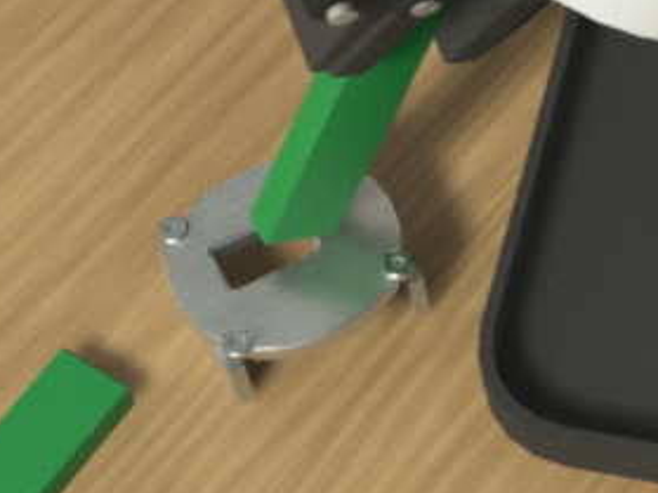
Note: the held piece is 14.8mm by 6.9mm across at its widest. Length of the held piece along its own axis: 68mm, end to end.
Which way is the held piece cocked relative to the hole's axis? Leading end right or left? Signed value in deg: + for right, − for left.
-29

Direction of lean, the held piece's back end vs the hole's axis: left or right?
Right

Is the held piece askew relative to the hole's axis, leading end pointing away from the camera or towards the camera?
Towards

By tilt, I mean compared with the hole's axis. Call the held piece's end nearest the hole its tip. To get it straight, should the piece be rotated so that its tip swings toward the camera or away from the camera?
Away from the camera

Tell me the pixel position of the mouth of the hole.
(264, 248)

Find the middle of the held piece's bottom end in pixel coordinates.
(291, 226)

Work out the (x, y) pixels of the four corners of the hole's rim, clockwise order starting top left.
(209, 250), (296, 208), (318, 246), (231, 289)

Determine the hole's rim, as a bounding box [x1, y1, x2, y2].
[209, 208, 318, 289]

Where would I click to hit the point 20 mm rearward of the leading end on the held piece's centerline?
(329, 148)

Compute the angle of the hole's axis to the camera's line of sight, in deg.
31

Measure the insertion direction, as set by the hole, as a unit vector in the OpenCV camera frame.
[-0.03, 0.45, 0.89]

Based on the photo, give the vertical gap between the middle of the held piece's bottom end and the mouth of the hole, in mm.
3.6

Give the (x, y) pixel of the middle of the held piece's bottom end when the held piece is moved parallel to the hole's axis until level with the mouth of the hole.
(294, 237)

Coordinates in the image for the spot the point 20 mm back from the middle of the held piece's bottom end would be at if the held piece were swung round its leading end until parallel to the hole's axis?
(274, 167)

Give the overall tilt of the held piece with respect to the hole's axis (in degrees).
30
